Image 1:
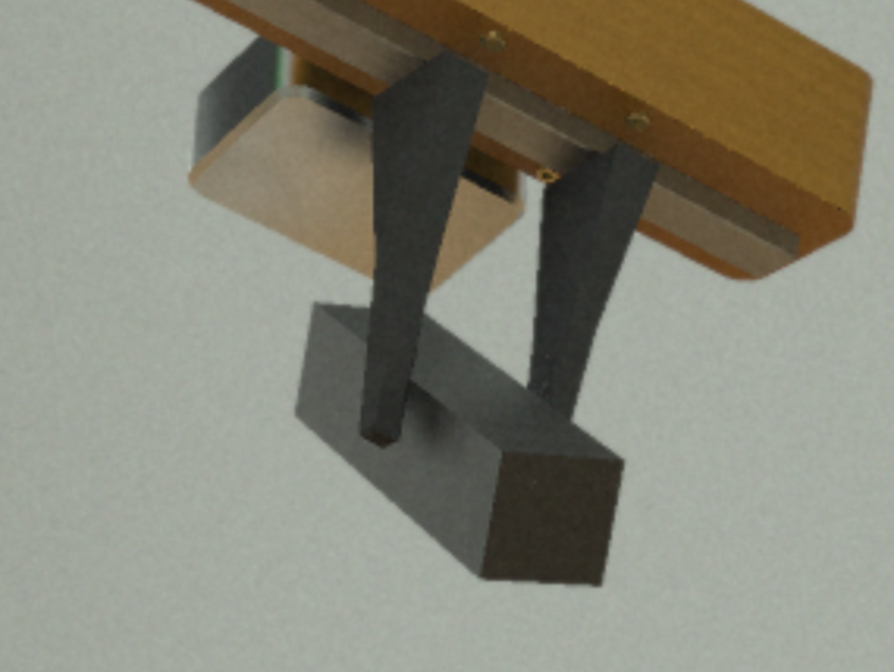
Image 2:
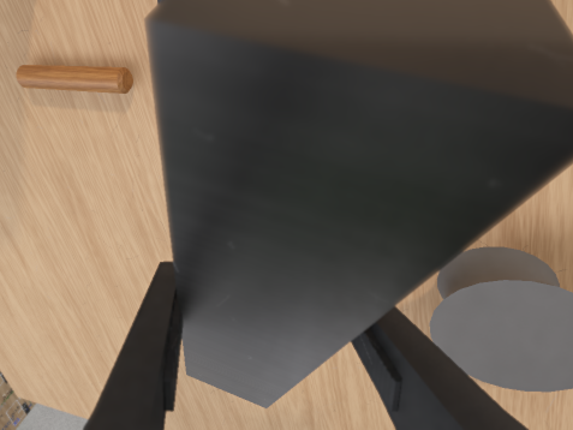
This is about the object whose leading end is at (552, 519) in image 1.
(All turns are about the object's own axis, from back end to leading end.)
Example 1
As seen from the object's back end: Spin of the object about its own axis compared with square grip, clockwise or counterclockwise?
clockwise

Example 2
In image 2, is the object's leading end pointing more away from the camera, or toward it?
away

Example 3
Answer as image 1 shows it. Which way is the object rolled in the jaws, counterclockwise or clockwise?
counterclockwise
